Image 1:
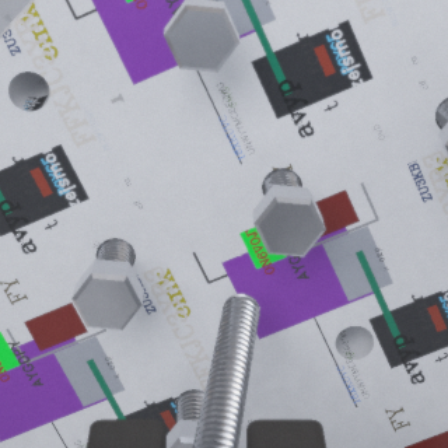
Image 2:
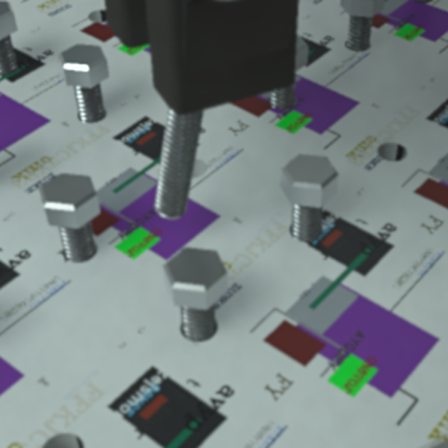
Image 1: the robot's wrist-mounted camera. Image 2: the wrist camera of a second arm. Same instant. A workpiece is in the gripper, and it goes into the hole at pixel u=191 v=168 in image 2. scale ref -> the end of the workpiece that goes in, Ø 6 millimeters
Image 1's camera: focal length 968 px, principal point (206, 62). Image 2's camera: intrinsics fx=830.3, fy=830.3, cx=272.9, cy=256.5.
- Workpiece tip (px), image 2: (170, 207)
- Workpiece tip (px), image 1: (241, 308)
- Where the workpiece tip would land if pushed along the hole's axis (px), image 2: (174, 245)
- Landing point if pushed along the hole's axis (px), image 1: (239, 278)
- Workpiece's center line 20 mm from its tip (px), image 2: (183, 126)
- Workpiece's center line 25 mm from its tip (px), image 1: (220, 422)
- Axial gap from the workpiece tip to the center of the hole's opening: 9.8 mm
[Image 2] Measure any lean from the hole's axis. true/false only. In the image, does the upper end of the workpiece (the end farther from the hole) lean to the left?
false
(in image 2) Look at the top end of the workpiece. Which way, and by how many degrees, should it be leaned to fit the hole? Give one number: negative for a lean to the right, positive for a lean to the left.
+10°
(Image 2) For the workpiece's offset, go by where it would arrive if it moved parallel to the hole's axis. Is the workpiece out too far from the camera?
No
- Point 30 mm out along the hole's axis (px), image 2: (182, 43)
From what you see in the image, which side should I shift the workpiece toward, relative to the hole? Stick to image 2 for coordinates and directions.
The right
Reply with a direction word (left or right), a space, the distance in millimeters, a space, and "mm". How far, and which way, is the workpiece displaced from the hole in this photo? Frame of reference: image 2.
left 4.7 mm
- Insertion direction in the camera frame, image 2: [-0.02, 0.70, 0.71]
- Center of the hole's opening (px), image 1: (354, 343)
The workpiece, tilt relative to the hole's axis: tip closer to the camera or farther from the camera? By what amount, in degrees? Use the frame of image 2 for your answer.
Farther, 6 degrees
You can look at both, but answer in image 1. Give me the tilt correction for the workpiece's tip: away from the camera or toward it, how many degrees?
Away from the camera, 6°
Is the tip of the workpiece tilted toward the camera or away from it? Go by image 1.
toward
